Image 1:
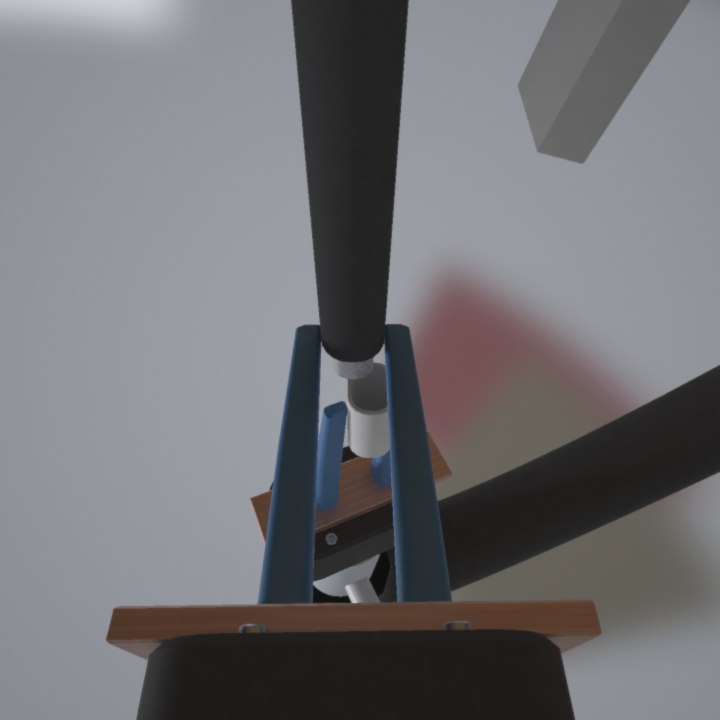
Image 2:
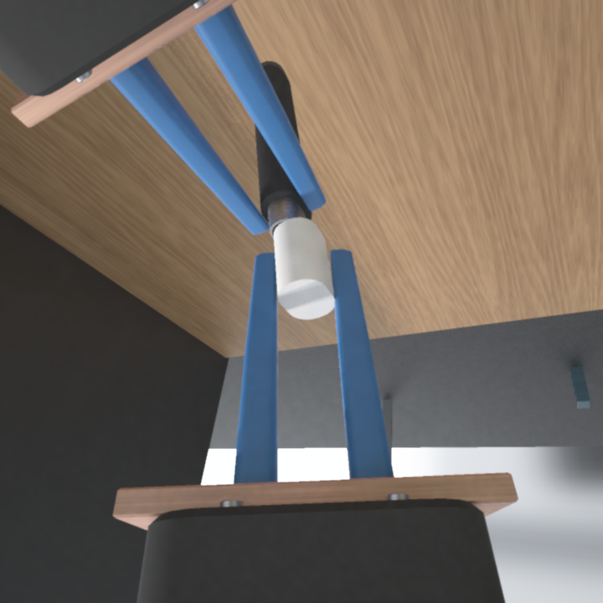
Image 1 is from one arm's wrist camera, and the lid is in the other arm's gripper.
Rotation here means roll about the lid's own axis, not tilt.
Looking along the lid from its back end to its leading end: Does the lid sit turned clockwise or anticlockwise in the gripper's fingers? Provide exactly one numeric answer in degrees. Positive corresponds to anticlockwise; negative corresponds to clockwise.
24
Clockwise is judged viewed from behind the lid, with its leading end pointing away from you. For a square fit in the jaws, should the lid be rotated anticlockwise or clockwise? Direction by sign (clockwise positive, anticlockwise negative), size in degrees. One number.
24
